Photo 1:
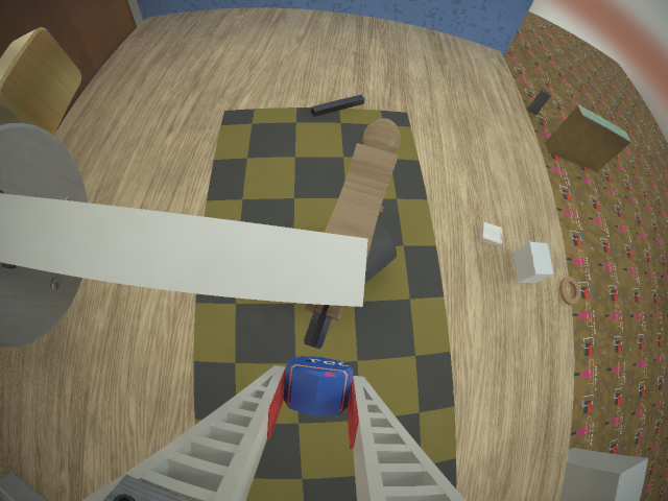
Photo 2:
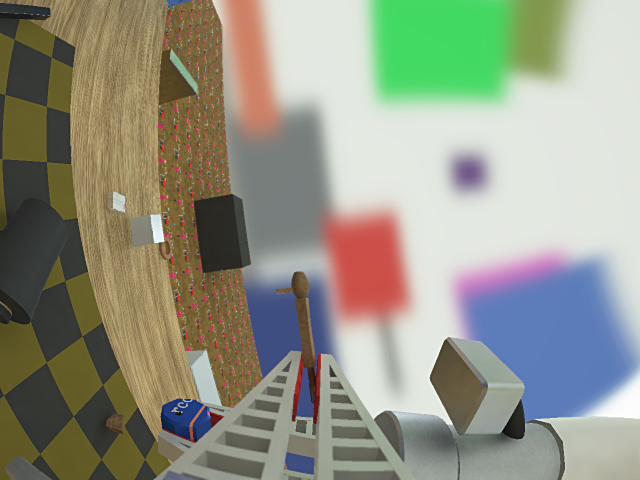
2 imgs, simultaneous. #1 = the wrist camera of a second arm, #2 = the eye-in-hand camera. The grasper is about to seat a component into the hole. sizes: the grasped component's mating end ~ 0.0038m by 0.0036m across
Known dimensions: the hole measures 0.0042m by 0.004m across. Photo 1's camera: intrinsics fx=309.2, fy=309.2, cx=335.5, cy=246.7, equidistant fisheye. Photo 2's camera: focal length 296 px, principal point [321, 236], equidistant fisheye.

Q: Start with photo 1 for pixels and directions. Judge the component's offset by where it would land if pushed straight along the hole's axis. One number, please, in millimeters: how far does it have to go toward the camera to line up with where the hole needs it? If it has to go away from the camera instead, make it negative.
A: -62.8 mm

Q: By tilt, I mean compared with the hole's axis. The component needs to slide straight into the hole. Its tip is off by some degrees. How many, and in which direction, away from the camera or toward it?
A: 13.0 degrees, toward the camera.

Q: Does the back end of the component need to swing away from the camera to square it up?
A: No

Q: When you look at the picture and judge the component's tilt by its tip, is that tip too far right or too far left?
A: The tip is too far left.

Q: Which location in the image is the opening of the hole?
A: [309, 361]

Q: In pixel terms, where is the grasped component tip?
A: [311, 346]

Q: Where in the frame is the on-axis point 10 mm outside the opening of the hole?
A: [312, 336]

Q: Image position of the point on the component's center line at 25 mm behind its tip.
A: [350, 230]

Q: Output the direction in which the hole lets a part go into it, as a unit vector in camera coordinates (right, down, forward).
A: [-0.13, 0.98, -0.13]

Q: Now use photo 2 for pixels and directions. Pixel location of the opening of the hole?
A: [179, 413]

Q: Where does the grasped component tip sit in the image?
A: [315, 403]

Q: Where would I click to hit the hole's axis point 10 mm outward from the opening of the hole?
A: [177, 396]

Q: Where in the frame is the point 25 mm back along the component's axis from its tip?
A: [308, 348]

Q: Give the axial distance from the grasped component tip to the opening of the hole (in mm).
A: 18.8

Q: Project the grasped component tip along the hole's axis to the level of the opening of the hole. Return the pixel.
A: [311, 436]

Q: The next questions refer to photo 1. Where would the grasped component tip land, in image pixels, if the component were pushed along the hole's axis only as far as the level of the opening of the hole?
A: [300, 434]

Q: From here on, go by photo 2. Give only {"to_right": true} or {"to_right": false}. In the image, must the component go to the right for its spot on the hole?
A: {"to_right": false}

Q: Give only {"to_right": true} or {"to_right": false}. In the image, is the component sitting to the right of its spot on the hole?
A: {"to_right": true}

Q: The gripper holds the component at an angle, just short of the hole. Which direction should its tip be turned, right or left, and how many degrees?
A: Left, 10.1 degrees

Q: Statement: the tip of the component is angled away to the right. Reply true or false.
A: true

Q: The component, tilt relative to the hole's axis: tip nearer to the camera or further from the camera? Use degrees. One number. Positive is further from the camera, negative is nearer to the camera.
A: -14.4

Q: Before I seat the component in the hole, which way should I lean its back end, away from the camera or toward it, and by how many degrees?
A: Toward the camera, by 14.4 degrees.
